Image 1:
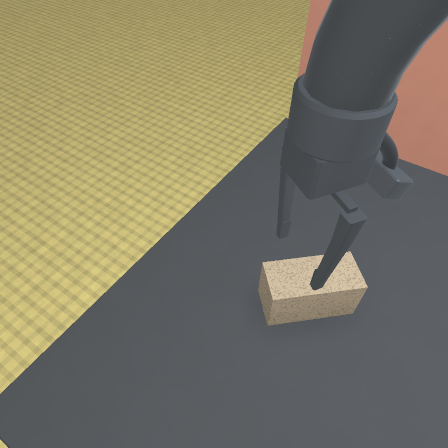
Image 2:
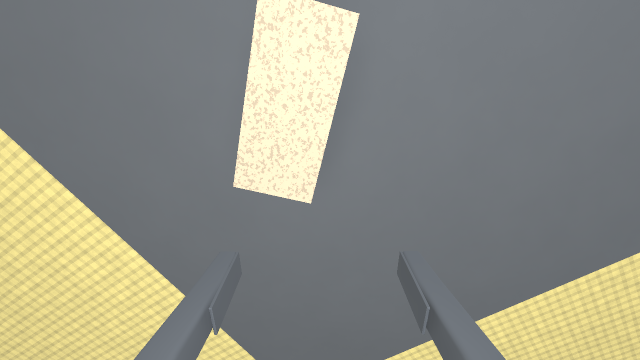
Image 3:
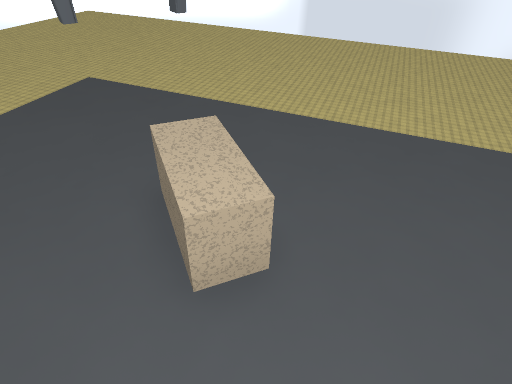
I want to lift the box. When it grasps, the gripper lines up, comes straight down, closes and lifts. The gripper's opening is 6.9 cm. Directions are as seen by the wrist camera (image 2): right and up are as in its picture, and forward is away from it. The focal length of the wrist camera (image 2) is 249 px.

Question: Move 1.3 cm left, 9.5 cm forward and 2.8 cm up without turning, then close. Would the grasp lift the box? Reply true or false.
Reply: false

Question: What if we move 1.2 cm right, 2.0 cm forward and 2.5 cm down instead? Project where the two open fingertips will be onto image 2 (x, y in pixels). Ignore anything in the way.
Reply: (275, 298) and (408, 298)

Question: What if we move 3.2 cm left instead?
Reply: (168, 262) and (326, 261)

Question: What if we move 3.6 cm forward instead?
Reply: (260, 241) and (378, 241)

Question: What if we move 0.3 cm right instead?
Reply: (247, 262) and (405, 262)
